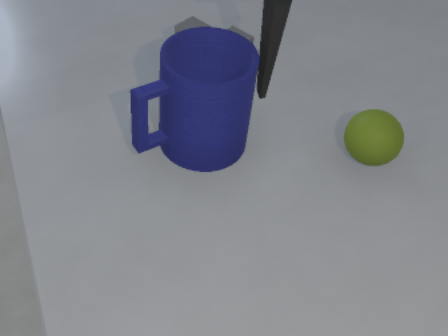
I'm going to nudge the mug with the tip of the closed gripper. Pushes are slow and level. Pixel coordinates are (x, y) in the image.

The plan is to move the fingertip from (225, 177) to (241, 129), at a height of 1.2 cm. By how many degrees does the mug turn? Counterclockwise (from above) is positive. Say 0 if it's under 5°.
41
